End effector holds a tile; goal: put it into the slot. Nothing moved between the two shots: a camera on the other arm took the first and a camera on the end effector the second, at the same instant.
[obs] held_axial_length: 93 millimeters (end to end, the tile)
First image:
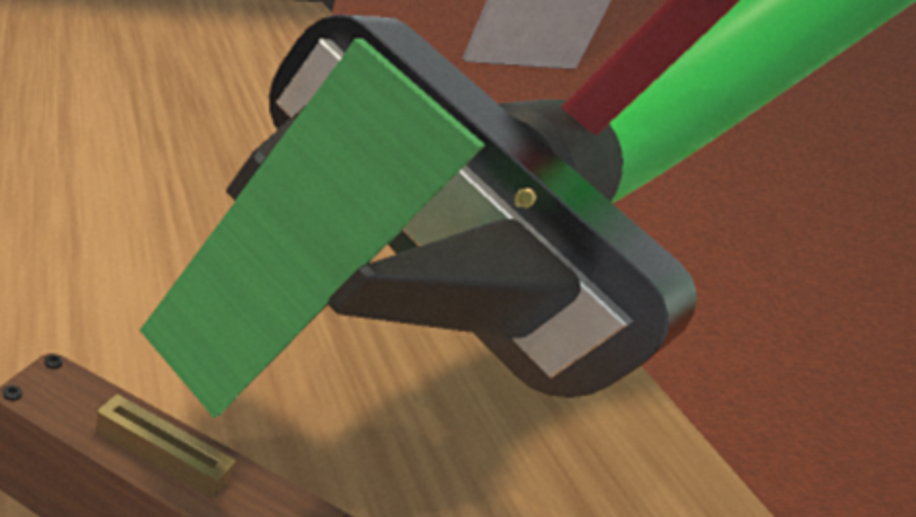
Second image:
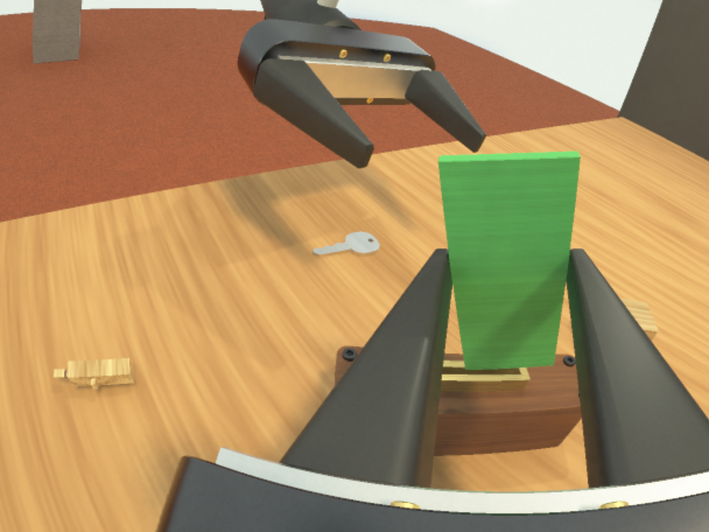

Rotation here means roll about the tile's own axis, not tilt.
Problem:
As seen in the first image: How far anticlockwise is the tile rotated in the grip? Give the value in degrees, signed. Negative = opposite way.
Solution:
4

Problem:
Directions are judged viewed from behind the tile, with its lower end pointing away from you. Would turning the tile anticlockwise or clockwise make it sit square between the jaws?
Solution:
Clockwise
